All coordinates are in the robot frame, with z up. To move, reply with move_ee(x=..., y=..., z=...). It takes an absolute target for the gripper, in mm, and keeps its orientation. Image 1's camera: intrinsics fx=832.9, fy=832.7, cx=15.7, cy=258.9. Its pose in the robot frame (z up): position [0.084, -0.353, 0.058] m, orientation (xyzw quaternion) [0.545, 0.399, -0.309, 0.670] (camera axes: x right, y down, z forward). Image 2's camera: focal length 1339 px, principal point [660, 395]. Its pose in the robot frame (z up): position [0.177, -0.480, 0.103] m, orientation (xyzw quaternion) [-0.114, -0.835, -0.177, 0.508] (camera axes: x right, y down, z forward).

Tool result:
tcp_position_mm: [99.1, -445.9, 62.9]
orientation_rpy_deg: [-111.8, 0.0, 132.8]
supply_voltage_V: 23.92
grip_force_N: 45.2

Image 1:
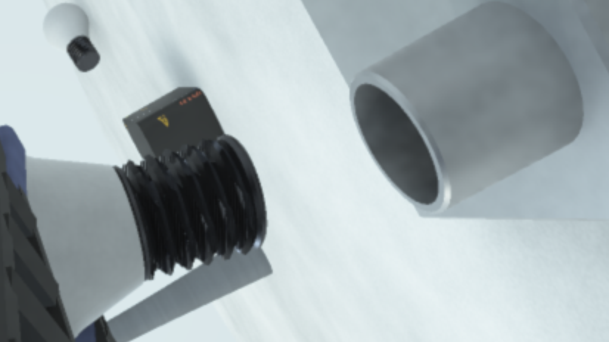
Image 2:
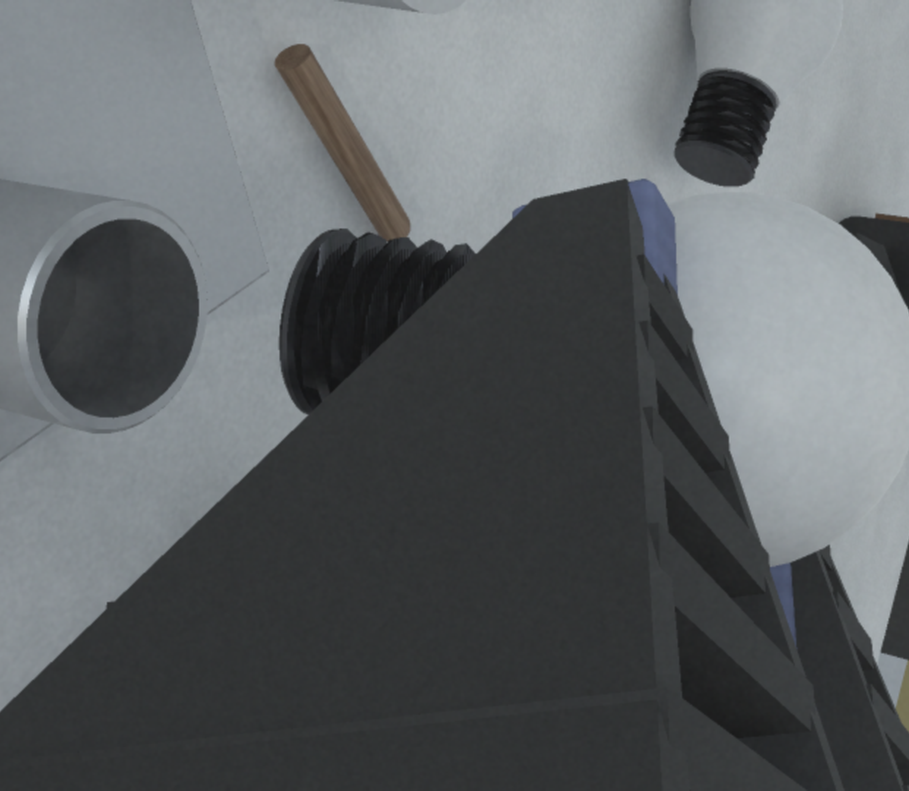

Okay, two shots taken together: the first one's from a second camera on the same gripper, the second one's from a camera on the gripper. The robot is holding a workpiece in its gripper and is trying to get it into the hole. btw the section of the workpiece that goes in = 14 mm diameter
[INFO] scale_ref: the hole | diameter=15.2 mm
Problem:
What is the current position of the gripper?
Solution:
[99.1, -445.9, 62.9]
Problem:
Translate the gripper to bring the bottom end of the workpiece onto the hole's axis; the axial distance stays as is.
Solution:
move_ee(x=102.3, y=-444.5, z=62.9)
